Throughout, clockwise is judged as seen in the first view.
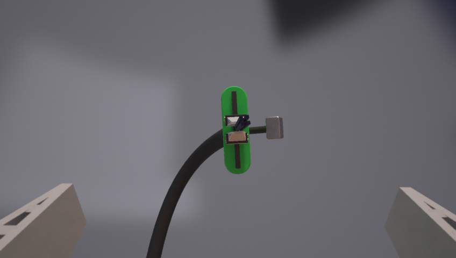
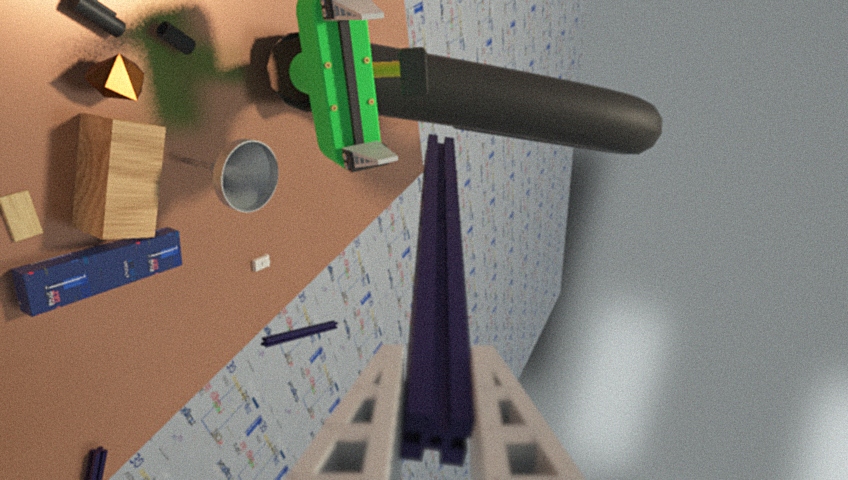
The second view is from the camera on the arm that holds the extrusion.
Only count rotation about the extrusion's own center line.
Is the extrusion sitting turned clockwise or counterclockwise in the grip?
counterclockwise
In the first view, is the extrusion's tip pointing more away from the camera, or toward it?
toward
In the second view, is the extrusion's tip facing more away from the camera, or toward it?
away
